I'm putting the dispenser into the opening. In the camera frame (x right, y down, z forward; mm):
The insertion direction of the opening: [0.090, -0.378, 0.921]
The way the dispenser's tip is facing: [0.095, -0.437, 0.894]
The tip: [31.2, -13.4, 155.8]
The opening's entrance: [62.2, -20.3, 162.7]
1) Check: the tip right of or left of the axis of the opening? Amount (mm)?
30 mm left
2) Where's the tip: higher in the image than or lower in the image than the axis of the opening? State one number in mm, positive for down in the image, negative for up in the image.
4
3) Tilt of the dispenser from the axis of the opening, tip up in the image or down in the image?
Up
